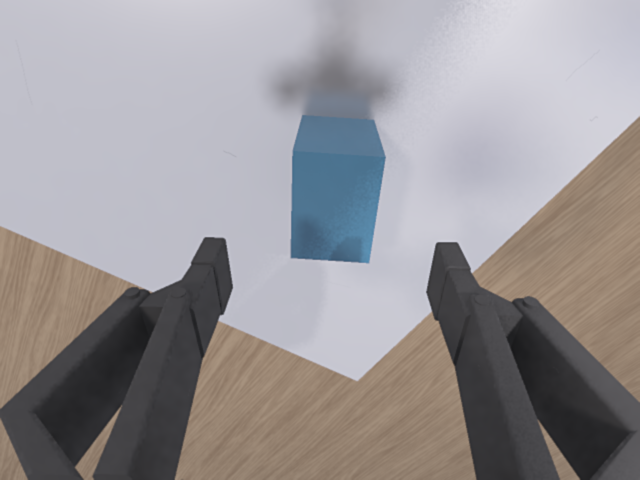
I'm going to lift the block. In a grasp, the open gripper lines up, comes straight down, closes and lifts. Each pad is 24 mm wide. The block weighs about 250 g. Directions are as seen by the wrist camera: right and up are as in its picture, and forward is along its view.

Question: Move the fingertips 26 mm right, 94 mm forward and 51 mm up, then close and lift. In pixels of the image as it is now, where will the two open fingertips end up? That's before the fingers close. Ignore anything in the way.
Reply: (302, 178) and (428, 180)

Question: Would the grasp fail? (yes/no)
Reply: yes
